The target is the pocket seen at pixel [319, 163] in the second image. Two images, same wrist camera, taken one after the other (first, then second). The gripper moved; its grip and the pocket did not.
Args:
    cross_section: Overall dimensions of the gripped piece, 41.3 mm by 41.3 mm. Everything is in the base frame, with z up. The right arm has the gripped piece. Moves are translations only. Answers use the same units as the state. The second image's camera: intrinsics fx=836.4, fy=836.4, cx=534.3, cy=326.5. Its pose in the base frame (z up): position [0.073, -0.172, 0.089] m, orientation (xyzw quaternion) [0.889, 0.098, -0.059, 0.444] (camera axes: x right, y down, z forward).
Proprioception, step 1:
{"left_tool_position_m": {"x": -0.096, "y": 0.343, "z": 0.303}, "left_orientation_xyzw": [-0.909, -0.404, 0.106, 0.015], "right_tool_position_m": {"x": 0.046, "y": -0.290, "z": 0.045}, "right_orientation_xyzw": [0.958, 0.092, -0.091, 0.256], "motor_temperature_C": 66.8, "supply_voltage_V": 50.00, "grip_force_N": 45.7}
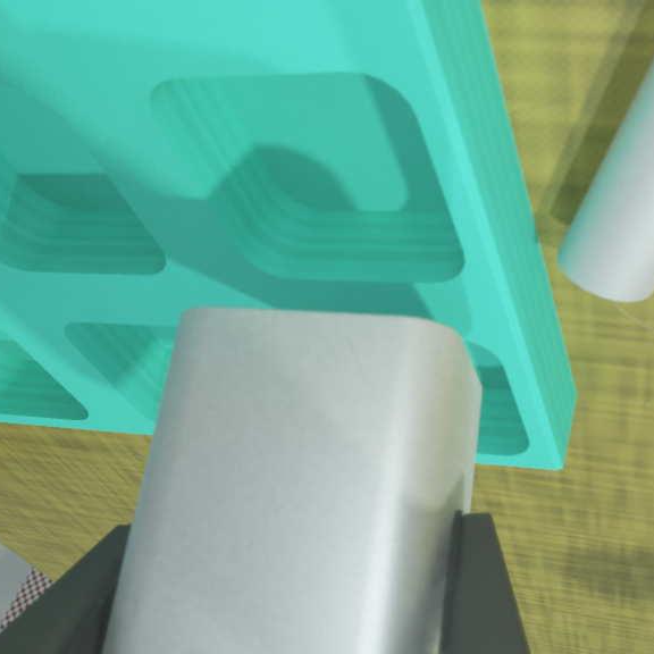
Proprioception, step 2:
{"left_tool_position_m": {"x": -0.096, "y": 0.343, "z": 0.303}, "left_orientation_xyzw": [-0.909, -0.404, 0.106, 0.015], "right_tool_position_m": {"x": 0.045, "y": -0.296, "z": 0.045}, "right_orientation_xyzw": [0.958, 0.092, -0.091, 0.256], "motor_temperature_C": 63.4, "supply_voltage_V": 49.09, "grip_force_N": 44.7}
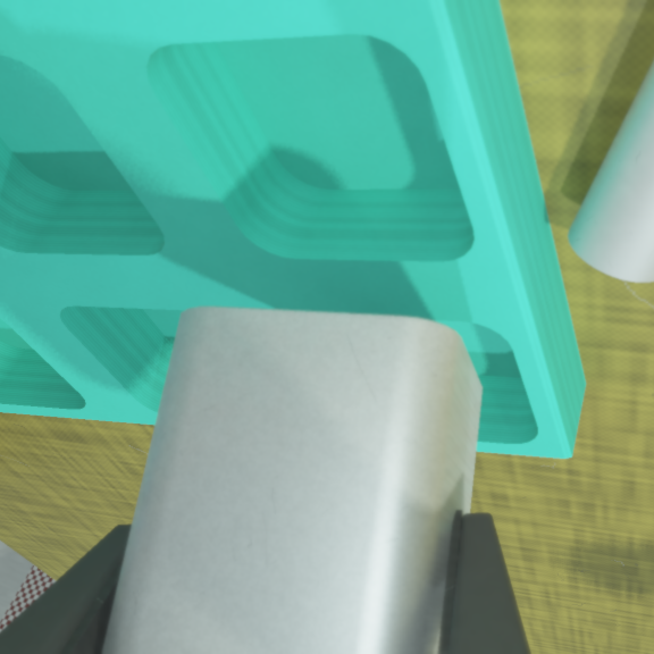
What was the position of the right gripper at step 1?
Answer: {"x": 0.046, "y": -0.290, "z": 0.045}
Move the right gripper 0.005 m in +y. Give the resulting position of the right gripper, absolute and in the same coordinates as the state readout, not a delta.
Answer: {"x": 0.045, "y": -0.291, "z": 0.045}
